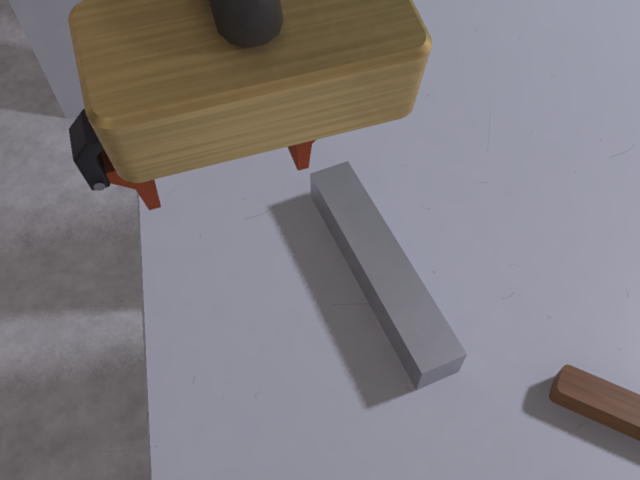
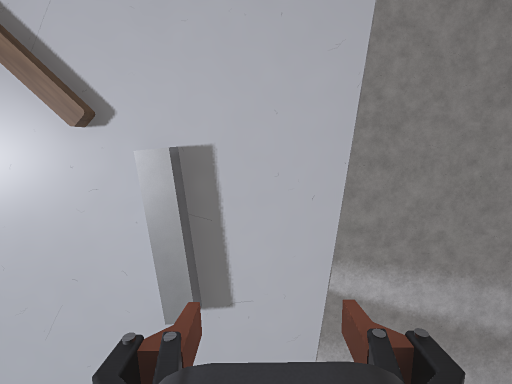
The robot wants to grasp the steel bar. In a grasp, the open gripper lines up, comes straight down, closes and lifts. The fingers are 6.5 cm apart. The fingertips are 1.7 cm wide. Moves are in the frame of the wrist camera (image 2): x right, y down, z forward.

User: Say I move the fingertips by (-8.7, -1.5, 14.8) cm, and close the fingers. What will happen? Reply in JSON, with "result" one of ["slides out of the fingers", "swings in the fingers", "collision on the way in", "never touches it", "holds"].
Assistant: {"result": "holds"}
